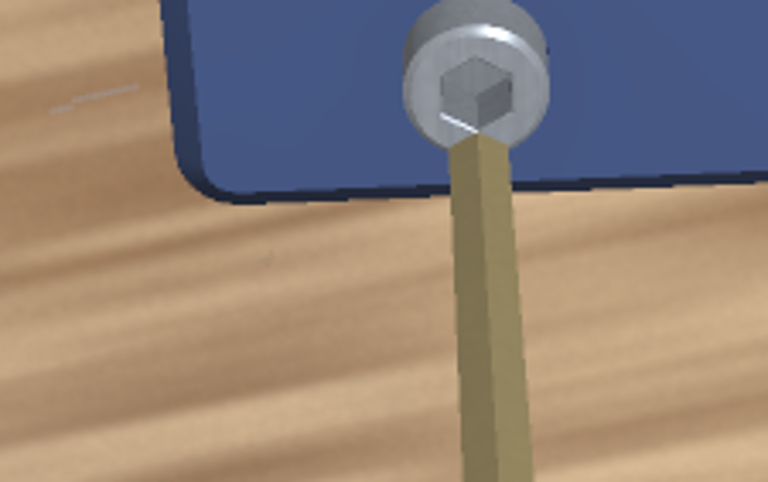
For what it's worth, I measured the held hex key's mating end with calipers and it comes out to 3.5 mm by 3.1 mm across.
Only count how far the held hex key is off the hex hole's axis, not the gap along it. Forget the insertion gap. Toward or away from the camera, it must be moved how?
Toward the camera
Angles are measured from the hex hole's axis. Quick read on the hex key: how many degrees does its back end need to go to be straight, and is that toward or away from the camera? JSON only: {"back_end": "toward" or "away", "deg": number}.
{"back_end": "toward", "deg": 2}
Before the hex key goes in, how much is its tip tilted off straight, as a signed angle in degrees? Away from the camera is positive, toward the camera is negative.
-2°
